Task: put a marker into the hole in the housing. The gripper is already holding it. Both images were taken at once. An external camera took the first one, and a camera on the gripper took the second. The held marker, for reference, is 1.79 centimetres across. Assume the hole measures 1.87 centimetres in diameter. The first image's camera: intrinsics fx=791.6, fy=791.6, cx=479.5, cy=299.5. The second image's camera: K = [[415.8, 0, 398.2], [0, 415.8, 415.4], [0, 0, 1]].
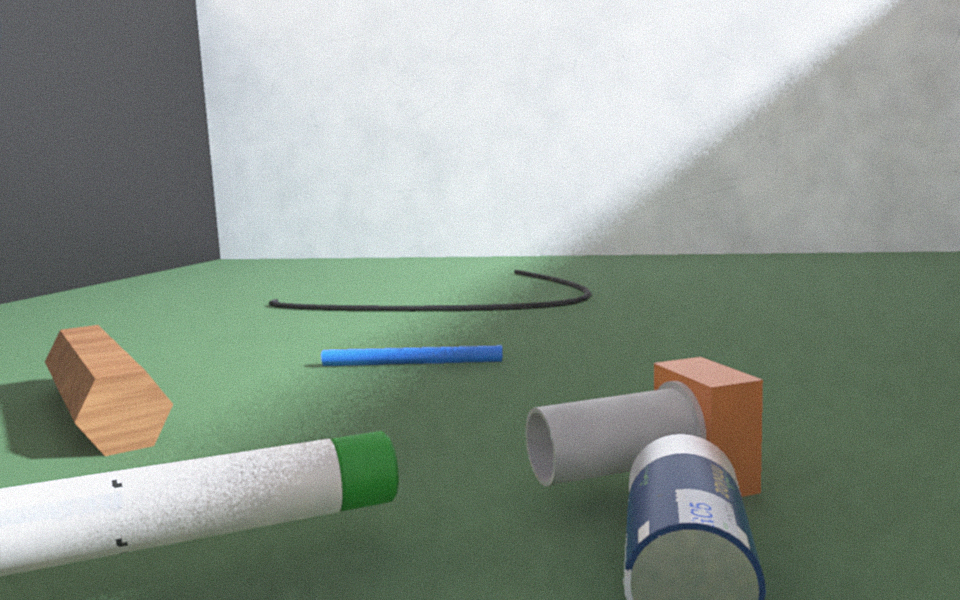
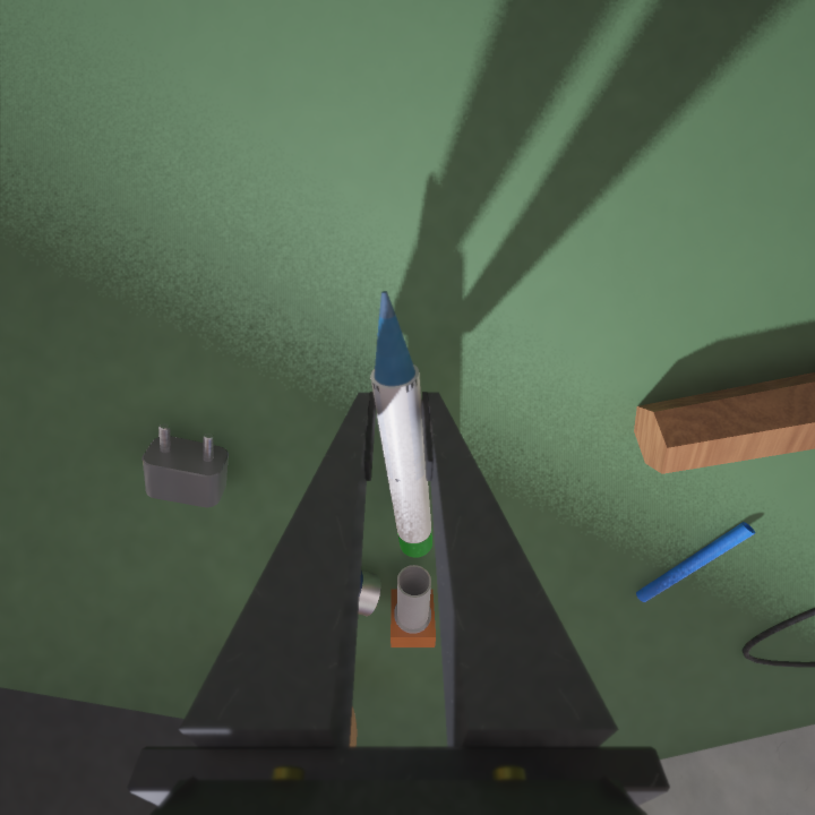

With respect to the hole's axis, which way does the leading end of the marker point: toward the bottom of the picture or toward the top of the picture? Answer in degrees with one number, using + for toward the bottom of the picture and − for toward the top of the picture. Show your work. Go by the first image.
Leading end at (389, 465)
50 mm back along its center line: (179, 501)
If it were straight, that would be at (179, 498)
The difference has a component of 3.0 px toward the bottom of the picture
At about 4.4 px/mm, that's 3.0 / 4.4 = 0.7 mm
Its tail end leans asin(0.7 / 50) = 1° that way, so its leading end points toward the top of the picture
Answer: -1
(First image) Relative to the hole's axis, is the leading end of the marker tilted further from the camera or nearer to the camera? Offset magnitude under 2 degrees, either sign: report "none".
Further
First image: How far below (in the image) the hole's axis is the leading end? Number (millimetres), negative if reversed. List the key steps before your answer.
Leading end at (389, 465), hole at (539, 446)
Gap along the axis ≈ 41.4 mm
Pushed straight in, it lands at (539, 442)
Its miss has a component of 4.5 px toward the top of the picture
Scale that way ≈ 3.77 px/mm
Offset = 4.5 / 3.77 = 1.2 mm
Answer: -1.2
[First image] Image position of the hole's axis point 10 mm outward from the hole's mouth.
(505, 452)
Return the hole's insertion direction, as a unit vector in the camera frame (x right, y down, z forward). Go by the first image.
[0.95, -0.09, 0.30]
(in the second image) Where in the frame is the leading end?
(416, 543)
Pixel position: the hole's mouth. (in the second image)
(414, 580)
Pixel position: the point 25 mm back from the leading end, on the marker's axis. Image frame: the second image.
(412, 516)
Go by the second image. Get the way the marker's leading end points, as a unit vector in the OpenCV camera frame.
[0.10, 0.75, 0.65]
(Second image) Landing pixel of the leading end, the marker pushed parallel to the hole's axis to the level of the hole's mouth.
(414, 582)
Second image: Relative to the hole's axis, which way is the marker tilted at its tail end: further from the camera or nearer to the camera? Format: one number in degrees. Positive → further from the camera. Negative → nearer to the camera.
-2
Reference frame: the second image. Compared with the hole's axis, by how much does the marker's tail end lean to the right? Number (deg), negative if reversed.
-5
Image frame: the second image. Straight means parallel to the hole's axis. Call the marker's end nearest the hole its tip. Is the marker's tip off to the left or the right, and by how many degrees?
The right, 5°
